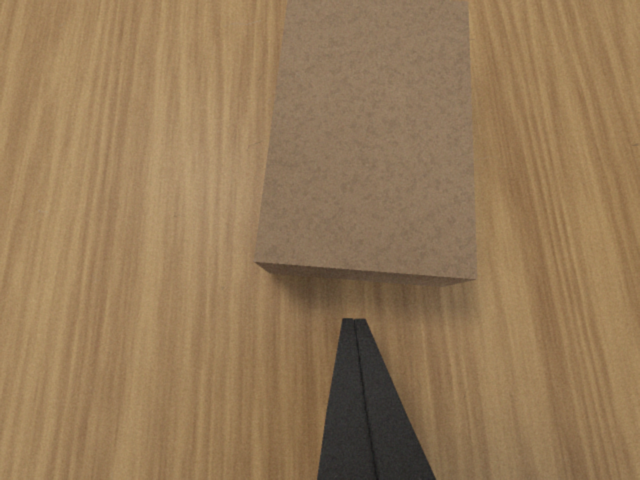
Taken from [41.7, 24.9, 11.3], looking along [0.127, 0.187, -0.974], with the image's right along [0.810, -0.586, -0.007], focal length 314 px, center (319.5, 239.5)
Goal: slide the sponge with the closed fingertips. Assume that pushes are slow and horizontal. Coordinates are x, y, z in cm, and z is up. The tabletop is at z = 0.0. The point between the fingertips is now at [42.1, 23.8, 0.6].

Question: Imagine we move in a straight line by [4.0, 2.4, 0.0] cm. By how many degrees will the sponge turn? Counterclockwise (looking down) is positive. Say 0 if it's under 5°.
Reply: 14
